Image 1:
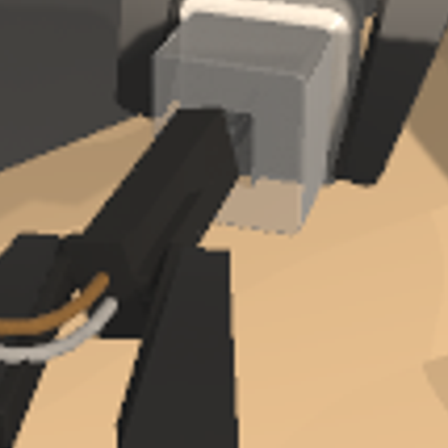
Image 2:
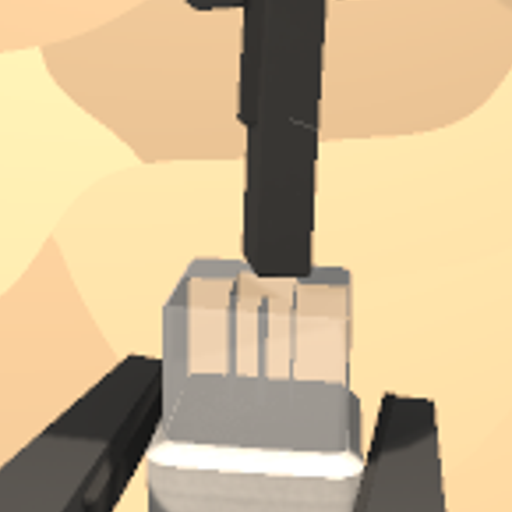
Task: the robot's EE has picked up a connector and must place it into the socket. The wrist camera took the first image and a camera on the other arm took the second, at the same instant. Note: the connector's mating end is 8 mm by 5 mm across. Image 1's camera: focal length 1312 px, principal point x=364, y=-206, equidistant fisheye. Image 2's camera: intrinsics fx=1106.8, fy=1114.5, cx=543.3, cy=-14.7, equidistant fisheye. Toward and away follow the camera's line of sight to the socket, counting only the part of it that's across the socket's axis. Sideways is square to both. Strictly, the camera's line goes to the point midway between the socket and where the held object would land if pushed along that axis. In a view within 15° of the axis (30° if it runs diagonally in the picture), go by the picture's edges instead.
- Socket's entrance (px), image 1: x=225, y=147
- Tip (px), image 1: x=209, y=142
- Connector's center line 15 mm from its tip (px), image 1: x=160, y=213
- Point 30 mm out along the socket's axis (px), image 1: x=123, y=304
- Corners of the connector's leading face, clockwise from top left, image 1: x=177, y=108, x=223, y=104, x=241, y=175, x=195, y=177
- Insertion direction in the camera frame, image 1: [0.20, -0.21, 0.96]
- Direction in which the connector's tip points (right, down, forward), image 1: [0.20, -0.21, 0.96]
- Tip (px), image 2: x=275, y=266
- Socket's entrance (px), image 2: x=264, y=285
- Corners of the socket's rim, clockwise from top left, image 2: x=238, y=272, x=296, y=276, x=292, y=299, x=228, y=295
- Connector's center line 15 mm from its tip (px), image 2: x=283, y=103
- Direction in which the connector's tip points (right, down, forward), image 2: [-0.07, 1.00, -0.03]
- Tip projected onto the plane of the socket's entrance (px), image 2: x=274, y=290
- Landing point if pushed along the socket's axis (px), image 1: x=215, y=132

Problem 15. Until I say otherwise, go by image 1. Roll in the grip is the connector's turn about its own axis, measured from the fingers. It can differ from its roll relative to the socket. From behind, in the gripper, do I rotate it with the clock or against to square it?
with

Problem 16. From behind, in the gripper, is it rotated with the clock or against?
against

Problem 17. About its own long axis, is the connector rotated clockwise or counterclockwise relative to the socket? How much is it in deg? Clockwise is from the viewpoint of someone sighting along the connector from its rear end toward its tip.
Counterclockwise, 14°

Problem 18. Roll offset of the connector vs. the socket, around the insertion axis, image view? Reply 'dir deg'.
ccw 14

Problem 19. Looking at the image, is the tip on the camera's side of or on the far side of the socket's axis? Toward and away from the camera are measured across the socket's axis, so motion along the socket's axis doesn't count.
Camera's side

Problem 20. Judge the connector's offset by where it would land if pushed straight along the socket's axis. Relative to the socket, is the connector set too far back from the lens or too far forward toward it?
Too far forward toward the lens, 0.9 mm.

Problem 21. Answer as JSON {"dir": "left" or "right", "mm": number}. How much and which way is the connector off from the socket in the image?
{"dir": "left", "mm": 1.7}

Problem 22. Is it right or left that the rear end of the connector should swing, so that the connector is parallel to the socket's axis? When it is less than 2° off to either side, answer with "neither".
neither

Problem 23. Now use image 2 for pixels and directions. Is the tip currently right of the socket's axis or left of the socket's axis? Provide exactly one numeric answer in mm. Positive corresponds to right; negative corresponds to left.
1.0

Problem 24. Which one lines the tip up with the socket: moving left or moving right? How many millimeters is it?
Left, 1.0 mm
